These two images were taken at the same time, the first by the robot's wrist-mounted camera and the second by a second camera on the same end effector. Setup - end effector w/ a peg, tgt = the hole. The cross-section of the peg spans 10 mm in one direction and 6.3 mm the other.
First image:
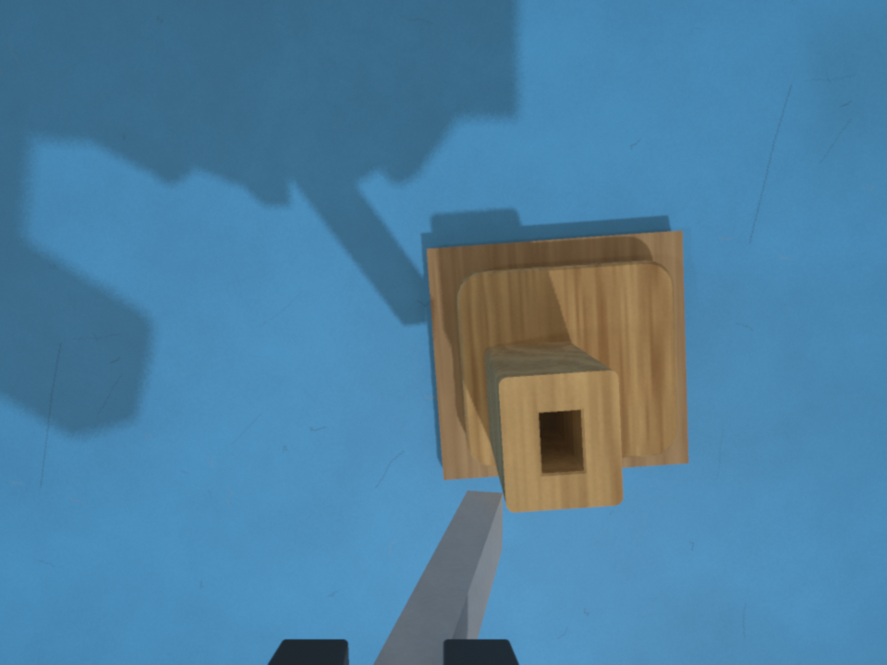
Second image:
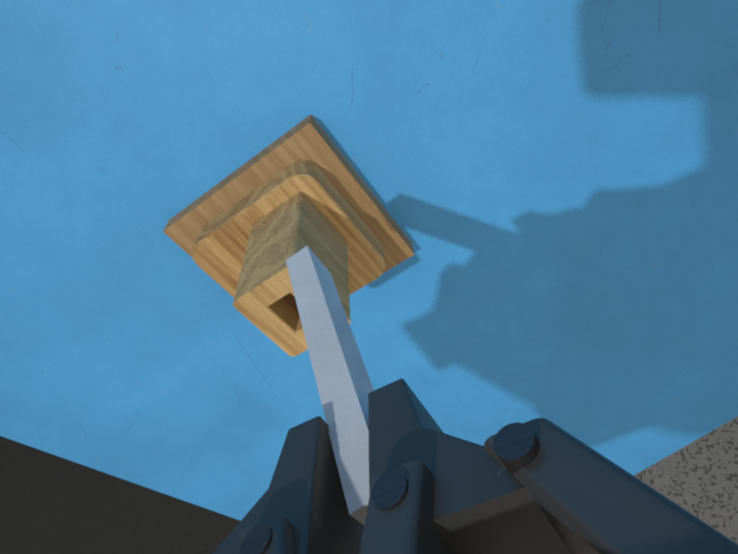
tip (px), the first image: (484, 519)
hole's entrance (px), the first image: (561, 442)
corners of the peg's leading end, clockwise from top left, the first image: (467, 490), (502, 492), (502, 548), (466, 546)
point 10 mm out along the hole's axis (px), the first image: (572, 459)
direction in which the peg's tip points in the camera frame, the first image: [0.20, -0.05, 0.98]
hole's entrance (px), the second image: (292, 313)
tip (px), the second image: (308, 266)
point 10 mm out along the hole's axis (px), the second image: (290, 339)
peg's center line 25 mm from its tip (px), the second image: (328, 329)
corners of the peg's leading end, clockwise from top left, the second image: (285, 260), (307, 245), (330, 272), (309, 287)
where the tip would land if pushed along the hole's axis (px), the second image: (309, 256)
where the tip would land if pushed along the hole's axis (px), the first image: (483, 509)
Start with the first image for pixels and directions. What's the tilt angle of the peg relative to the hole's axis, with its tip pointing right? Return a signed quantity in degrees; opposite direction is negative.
9
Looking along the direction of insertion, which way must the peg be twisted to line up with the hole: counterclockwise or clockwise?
counterclockwise
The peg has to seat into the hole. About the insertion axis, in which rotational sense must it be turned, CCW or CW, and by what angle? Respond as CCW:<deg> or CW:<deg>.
CCW:4
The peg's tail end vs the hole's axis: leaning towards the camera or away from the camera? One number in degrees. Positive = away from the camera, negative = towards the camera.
-7
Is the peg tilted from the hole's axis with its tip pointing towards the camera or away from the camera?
away
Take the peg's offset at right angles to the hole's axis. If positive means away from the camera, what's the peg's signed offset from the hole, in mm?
+7.1 mm
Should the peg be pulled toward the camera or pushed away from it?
pulled
